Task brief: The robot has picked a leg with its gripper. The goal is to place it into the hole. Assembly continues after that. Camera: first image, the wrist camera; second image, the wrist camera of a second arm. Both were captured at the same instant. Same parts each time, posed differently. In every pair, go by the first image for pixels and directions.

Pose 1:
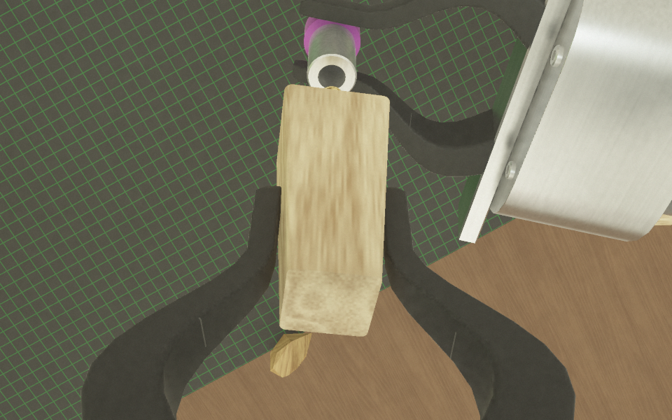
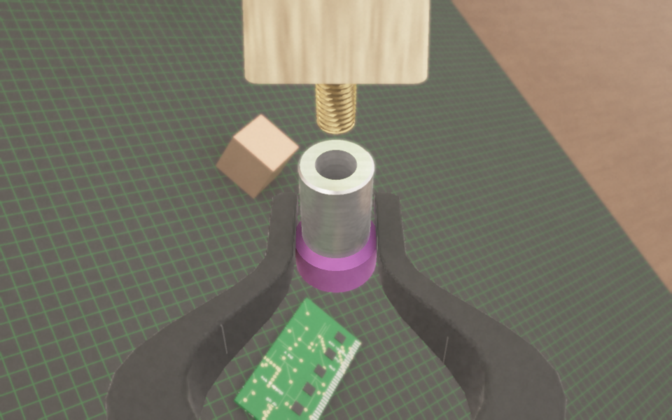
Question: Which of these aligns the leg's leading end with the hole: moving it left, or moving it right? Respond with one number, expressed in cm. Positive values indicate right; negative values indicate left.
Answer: 0.00

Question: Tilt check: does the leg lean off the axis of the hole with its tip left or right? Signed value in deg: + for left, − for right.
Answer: 0
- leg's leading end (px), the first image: [331, 96]
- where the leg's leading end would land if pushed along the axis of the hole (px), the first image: [331, 77]

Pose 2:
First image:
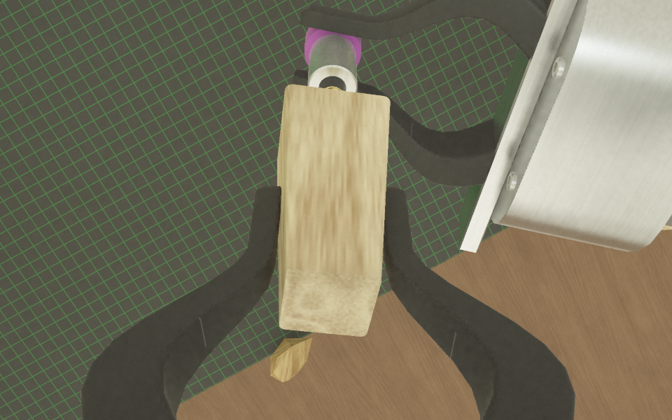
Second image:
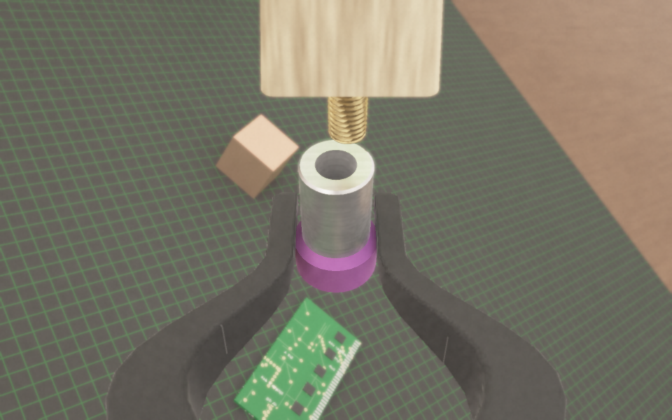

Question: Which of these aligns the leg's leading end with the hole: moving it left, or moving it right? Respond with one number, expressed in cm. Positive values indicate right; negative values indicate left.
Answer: 0.00

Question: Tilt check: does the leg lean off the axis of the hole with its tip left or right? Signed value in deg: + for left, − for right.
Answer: 0
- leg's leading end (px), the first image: [332, 96]
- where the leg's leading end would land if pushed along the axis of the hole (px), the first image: [332, 82]
